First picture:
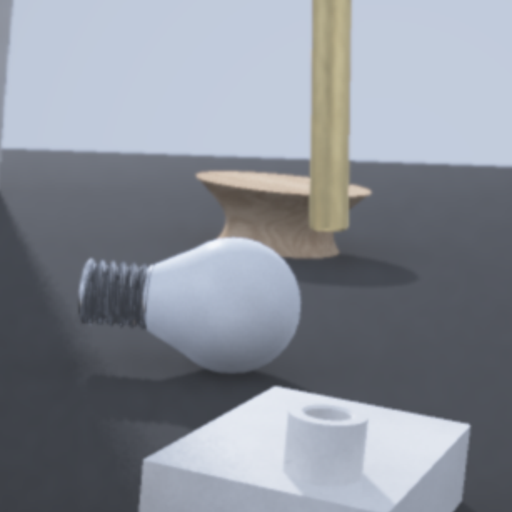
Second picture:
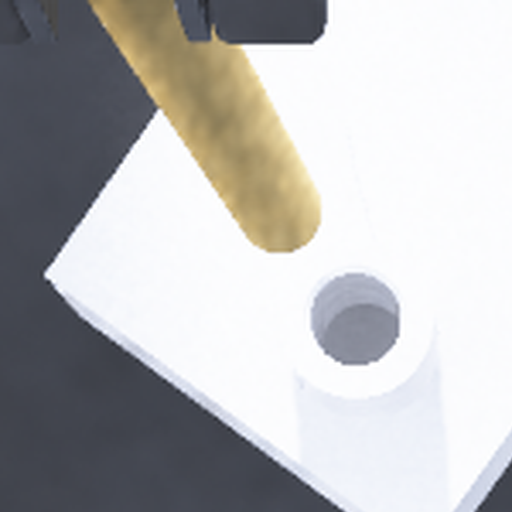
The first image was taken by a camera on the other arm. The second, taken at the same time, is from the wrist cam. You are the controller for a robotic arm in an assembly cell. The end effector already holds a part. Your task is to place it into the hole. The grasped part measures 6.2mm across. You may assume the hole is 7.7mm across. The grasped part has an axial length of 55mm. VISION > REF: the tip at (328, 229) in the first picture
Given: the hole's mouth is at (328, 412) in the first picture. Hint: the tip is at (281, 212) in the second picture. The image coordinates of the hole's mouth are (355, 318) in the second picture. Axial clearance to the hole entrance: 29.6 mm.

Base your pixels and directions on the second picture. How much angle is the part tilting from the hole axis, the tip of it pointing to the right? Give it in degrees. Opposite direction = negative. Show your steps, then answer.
Tip at (281, 212)
30 mm back along its center line: (181, 45)
If it were straight, that would be at (222, 68)
The difference has a component of 40.4 px to the left
At about 17.45 px/mm, that's 40.4 / 17.45 = 2.3 mm
Its tail end leans asin(2.3 / 30) = 4° that way, so its tip points to the right
Answer: +4
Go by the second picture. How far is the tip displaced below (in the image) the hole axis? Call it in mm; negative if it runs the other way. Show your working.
Tip at (281, 212), hole at (355, 318)
Gap along the axis ≈ 29.6 mm
Pushed straight in, it lands at (321, 309)
Its miss has a component of 8.3 px toward the top of the picture
Scale that way ≈ 12.24 px/mm
Offset = 8.3 / 12.24 = 0.7 mm
Answer: -0.7
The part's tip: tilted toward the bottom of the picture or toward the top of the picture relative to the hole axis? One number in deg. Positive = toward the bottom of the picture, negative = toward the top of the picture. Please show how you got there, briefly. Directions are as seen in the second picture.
Tip at (281, 212)
30 mm back along its center line: (181, 45)
If it were straight, that would be at (222, 68)
The difference has a component of 23.5 px toward the top of the picture
At about 18.04 px/mm, that's 23.5 / 18.04 = 1.3 mm
Its tail end leans asin(1.3 / 30) = 2° that way, so its tip points toward the bottom of the picture
Answer: +2
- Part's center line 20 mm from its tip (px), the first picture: (330, 102)
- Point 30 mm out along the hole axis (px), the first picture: (347, 228)
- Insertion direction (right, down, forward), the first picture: [-0.10, 0.99, 0.11]
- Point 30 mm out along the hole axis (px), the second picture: (321, 220)
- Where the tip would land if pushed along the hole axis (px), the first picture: (310, 411)
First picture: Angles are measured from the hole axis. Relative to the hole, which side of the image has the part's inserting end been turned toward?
Right
